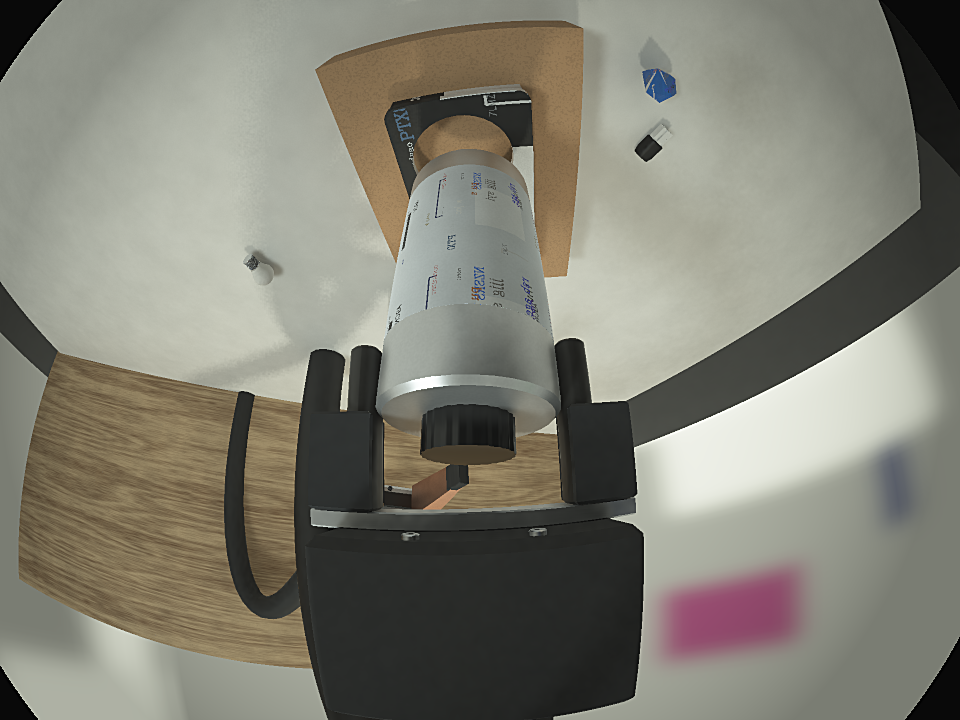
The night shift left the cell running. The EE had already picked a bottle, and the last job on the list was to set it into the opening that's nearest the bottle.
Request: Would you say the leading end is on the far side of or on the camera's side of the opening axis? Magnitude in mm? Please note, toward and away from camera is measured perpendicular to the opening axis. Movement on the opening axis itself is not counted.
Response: 0.8 mm to the camera's side

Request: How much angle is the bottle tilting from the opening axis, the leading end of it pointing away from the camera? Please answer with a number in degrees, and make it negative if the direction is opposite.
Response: 0

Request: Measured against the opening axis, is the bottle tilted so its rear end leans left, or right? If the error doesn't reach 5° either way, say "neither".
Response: neither
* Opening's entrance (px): [463, 159]
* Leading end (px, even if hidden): [469, 196]
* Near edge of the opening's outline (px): [460, 115]
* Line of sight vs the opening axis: 28°
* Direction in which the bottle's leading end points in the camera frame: [0.00, -0.90, 0.44]
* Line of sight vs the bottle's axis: 35°
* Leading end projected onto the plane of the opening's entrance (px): [467, 158]
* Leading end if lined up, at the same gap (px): [464, 198]
